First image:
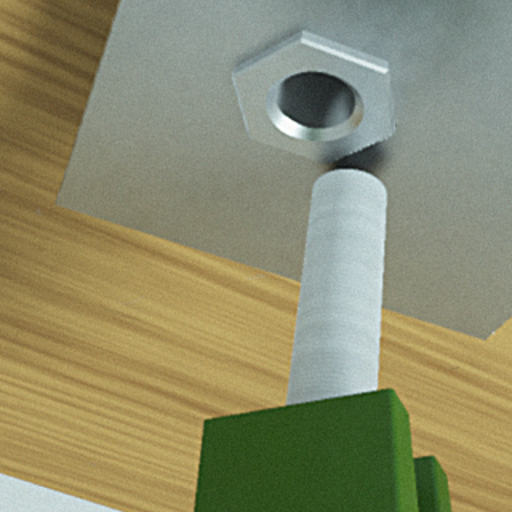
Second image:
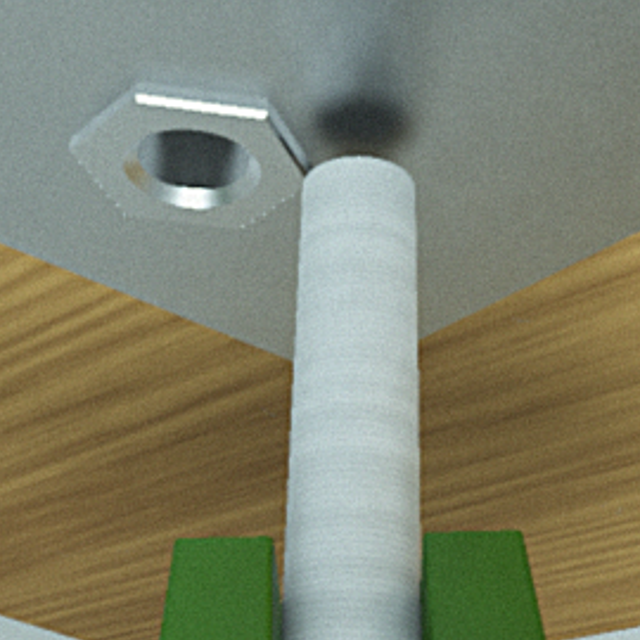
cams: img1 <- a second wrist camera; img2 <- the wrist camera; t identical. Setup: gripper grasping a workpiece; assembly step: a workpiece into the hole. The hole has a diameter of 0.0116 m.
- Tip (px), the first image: [349, 193]
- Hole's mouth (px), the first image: [314, 107]
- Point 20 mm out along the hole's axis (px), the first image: [299, 219]
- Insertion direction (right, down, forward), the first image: [0.11, -0.68, 0.72]
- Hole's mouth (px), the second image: [191, 169]
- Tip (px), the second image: [358, 188]
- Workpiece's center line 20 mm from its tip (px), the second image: [355, 373]
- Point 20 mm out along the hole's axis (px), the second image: [169, 348]
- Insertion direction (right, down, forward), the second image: [0.05, -0.77, 0.63]
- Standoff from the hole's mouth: 2 mm
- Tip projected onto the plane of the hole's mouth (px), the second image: [359, 173]
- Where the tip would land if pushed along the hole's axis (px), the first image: [350, 184]
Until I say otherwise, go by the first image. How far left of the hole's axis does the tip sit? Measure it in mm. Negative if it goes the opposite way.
-7
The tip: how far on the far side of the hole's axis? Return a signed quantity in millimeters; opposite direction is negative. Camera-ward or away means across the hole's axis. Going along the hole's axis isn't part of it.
16
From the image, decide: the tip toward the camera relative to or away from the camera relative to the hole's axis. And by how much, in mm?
Away, 16 mm
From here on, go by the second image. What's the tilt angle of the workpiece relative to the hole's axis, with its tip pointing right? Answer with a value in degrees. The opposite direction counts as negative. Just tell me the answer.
-0.5
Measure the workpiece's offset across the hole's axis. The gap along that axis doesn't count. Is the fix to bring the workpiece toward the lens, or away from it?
Away from the lens, 2 mm.
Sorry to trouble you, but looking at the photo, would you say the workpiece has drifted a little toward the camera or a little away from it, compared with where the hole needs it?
toward
